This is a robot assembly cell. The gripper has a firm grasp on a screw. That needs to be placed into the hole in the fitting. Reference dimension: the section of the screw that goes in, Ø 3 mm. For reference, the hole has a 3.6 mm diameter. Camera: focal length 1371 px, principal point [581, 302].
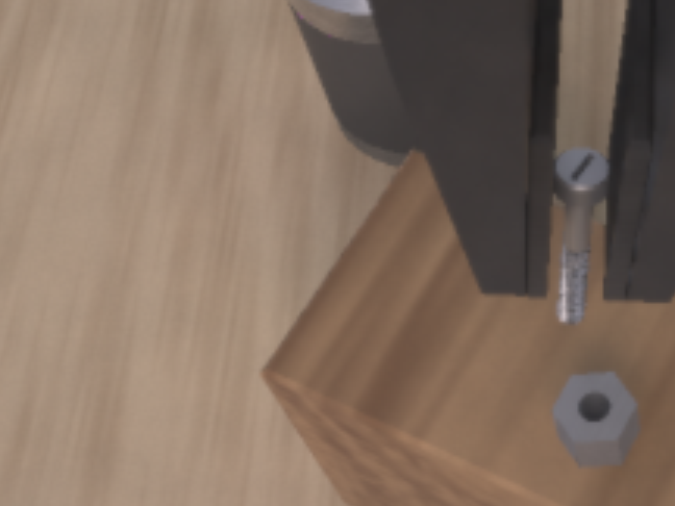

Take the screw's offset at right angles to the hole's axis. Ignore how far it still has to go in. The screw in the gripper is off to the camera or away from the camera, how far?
Away from the camera, 10.3 mm.
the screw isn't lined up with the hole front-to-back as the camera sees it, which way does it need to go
forward, toward the camera
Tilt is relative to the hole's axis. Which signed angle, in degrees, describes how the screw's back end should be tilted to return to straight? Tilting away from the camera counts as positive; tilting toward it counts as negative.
-7°
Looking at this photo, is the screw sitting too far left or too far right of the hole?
It's sitting too far left.
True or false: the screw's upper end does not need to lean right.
true
